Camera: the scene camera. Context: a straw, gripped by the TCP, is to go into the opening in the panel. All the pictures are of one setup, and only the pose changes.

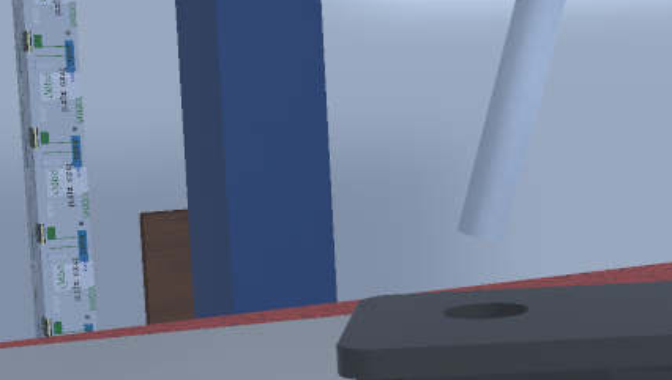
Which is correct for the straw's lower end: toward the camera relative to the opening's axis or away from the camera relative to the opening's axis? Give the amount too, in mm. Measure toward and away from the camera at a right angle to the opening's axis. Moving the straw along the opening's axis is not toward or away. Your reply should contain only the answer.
away, 2 mm

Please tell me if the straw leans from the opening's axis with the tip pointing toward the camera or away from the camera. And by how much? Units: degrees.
0°

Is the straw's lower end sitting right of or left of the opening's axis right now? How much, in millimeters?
0 mm

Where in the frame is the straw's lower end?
[480, 235]

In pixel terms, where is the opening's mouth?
[485, 310]

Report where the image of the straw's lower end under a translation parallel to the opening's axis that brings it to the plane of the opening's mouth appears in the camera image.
[483, 308]

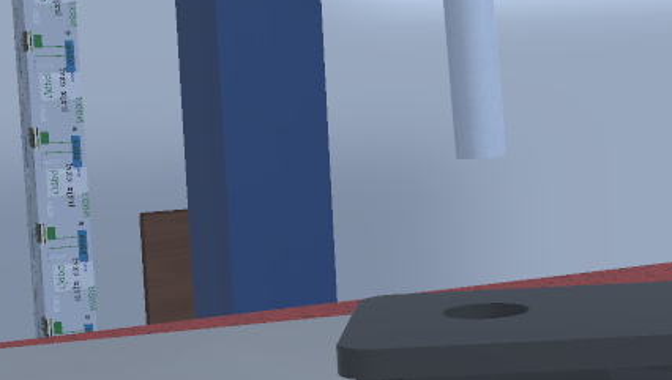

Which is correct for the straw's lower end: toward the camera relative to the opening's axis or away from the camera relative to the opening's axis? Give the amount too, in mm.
toward, 4 mm

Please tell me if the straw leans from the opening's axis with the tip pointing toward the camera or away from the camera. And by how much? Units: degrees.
away, 2°

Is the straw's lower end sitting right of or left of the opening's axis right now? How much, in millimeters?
0 mm

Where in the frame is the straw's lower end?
[480, 156]

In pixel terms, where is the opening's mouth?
[485, 310]

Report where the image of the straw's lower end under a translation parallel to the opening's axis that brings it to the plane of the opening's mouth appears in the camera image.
[488, 314]

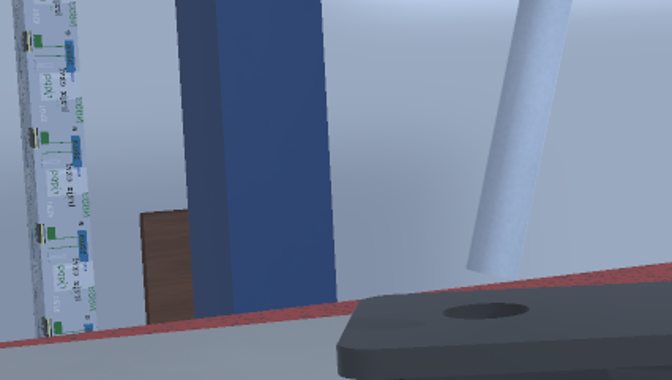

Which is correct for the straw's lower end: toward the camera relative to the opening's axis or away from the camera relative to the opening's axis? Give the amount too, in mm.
toward, 16 mm

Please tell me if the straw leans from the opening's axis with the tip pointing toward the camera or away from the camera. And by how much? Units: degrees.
toward, 4°

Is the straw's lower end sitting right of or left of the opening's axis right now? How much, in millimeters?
right, 1 mm

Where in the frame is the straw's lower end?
[491, 273]

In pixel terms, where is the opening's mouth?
[485, 310]

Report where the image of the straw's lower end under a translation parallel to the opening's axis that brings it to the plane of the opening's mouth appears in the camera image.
[493, 327]

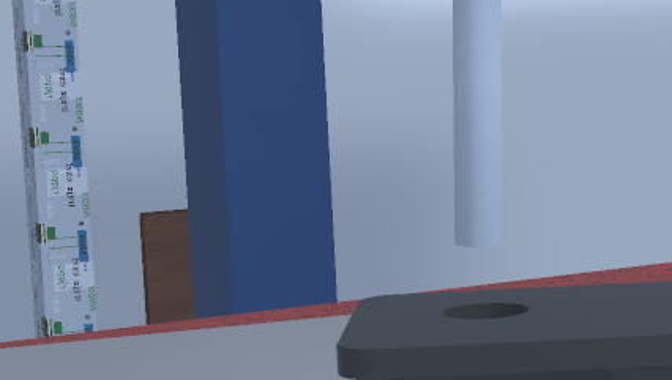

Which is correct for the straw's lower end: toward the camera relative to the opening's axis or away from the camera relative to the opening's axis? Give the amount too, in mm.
away, 5 mm

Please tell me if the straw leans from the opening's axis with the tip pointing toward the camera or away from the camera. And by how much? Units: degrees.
away, 2°

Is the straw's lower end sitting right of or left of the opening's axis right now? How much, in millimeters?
left, 1 mm

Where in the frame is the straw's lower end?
[478, 243]

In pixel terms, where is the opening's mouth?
[485, 310]

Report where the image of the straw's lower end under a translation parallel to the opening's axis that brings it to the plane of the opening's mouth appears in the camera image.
[481, 306]

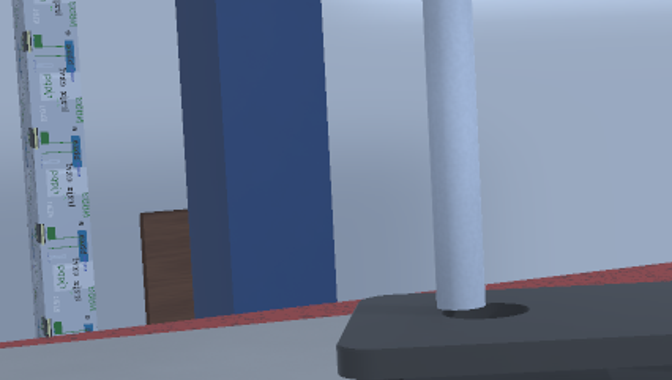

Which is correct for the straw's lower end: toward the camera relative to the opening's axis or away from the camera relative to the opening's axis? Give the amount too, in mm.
0 mm

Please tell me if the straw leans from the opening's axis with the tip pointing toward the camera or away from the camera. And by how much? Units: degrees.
0°

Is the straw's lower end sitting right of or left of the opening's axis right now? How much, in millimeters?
left, 4 mm

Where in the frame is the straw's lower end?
[461, 305]

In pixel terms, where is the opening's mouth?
[485, 310]

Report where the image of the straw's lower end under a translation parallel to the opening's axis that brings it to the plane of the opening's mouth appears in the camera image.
[461, 311]

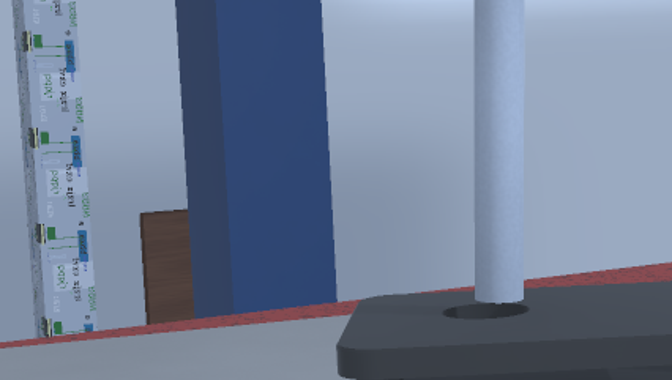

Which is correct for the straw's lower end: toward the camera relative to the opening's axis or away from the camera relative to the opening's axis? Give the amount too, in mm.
toward, 2 mm

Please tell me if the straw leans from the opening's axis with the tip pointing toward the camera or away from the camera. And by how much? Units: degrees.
away, 2°

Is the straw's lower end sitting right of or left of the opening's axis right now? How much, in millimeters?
right, 2 mm

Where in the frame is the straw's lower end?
[499, 298]

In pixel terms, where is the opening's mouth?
[485, 310]

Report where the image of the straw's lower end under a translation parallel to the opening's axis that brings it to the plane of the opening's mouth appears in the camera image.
[499, 312]

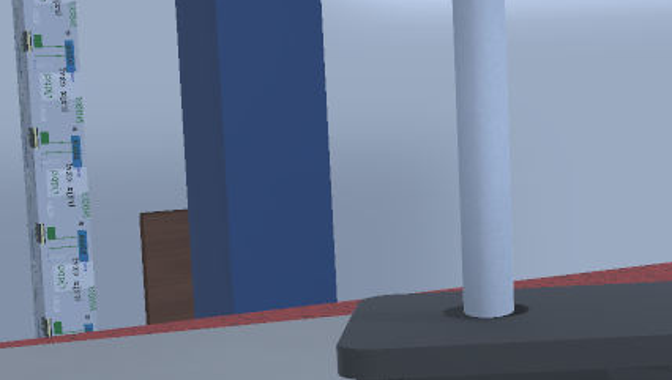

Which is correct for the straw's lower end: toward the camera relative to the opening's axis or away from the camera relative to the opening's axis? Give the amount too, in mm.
toward, 8 mm

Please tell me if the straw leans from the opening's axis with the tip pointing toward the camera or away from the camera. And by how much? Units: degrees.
away, 7°

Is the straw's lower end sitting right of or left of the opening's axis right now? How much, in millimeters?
right, 1 mm

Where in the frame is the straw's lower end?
[488, 310]

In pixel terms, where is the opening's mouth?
[485, 310]

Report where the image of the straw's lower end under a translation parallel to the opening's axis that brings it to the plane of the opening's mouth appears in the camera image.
[489, 318]
